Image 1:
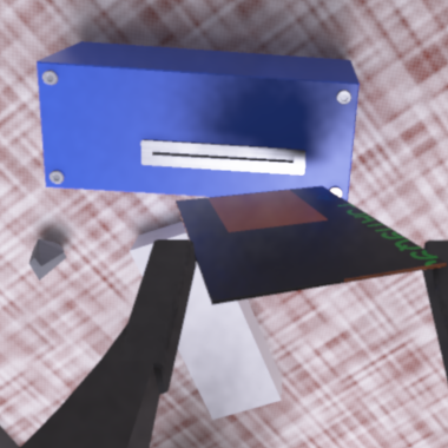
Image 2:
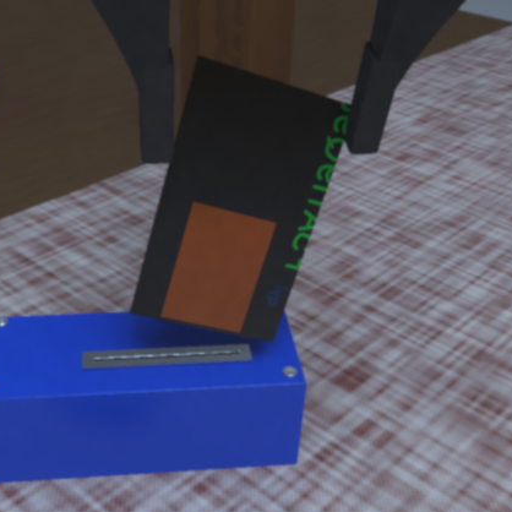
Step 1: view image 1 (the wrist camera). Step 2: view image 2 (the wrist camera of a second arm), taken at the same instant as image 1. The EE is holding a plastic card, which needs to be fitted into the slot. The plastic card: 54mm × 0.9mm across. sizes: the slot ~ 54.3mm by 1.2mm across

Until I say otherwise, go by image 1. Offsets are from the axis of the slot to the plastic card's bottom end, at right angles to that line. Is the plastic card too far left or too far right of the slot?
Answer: right
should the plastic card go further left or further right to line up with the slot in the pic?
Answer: further left
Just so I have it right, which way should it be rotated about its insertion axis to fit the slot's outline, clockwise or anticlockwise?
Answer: Clockwise
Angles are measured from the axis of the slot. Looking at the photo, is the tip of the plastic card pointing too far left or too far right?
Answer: It's pointing too far left.
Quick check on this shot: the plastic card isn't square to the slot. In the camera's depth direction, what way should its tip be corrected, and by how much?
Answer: Toward the camera, 17°
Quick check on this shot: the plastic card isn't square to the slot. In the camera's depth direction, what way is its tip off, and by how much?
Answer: Away from the camera, 17°
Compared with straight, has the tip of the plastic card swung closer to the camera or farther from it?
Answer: farther
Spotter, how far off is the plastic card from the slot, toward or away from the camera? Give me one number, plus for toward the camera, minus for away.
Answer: -3.4 mm
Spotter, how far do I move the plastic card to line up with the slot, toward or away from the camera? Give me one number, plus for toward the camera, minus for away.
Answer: +3.4 mm
